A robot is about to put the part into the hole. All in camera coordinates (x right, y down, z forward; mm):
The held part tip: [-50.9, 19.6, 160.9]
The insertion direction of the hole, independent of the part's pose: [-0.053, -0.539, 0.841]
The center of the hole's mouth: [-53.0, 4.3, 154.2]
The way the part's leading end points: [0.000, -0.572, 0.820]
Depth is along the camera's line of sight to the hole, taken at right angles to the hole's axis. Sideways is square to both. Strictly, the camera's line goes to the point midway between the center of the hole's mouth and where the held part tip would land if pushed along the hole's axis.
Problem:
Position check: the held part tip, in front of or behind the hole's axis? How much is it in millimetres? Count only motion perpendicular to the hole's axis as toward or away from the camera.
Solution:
Behind, 14.1 mm
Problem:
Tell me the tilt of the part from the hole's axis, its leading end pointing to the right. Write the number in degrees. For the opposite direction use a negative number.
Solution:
2
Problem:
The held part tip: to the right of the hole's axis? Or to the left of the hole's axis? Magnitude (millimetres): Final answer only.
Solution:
Right, 8.8 mm
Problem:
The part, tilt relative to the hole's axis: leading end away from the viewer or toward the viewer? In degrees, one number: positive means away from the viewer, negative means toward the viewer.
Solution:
-3
